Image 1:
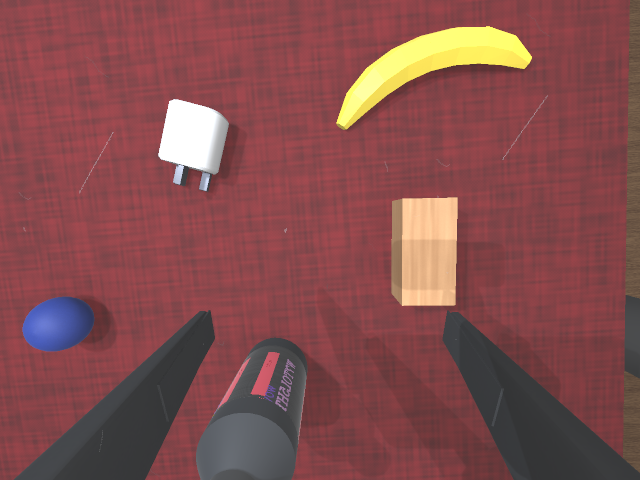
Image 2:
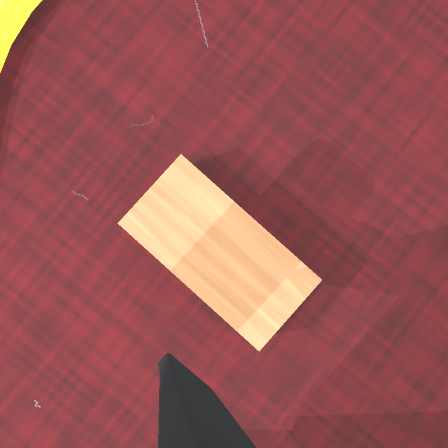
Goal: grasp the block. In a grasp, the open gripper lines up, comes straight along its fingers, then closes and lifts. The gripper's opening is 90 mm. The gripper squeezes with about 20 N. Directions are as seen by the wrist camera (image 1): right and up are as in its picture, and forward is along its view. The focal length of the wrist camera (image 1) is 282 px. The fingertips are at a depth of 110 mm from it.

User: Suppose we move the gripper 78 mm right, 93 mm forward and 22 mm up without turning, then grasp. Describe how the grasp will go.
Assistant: The fingers miss it, and close on air.
